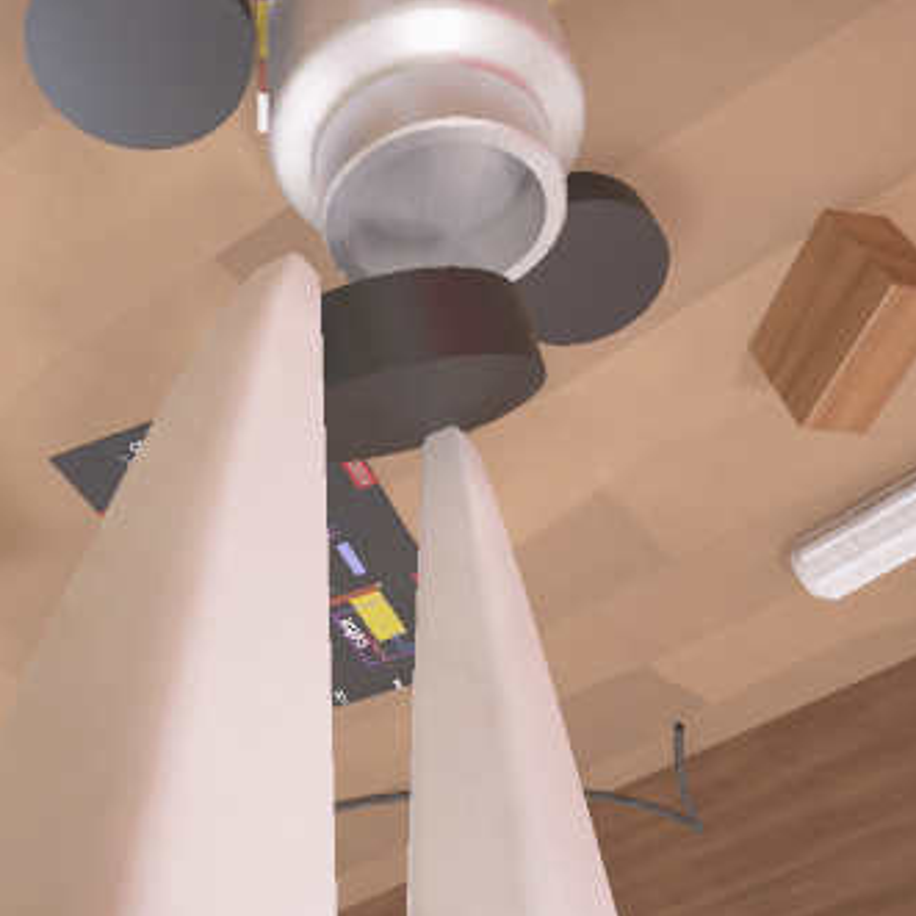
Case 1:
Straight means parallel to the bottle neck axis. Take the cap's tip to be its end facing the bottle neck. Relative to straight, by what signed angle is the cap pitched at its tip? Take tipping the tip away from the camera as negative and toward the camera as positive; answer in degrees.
+20.2°
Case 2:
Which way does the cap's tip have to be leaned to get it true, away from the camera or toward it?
Away
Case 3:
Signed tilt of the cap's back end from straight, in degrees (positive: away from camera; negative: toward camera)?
+20.2°
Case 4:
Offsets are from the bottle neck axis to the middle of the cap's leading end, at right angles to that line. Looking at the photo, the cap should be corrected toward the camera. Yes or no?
Yes
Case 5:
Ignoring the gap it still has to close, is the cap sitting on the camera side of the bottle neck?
No
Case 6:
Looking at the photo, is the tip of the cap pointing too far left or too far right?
It's pointing too far left.
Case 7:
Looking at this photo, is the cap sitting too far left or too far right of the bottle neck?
It's sitting too far left.
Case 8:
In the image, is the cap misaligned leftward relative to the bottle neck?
Yes
